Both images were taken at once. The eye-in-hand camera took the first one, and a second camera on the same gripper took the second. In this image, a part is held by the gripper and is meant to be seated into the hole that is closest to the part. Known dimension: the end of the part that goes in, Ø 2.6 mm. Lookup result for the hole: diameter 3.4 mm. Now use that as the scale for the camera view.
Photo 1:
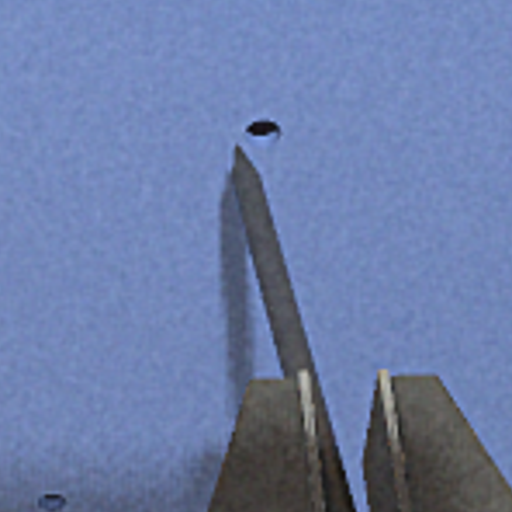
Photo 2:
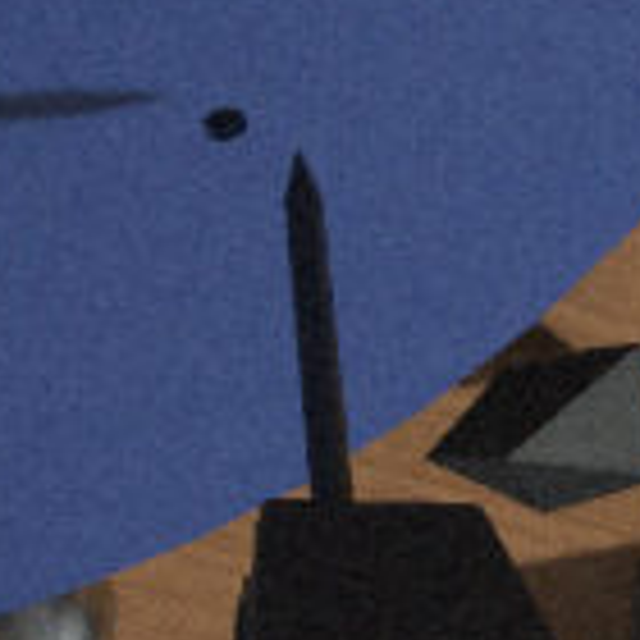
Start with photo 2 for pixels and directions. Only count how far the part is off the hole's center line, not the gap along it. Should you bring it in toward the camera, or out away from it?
Out away from it
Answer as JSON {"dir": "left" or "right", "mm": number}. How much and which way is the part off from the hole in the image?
{"dir": "right", "mm": 4.5}
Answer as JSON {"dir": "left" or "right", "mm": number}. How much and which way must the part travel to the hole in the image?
{"dir": "left", "mm": 4.5}
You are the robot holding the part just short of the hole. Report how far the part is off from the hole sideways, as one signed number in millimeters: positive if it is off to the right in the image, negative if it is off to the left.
+4.5 mm
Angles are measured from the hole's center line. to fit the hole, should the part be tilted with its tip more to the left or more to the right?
left
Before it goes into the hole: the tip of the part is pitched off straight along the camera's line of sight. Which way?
Toward the lens
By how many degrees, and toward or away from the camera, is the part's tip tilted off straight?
6 degrees, toward the camera.
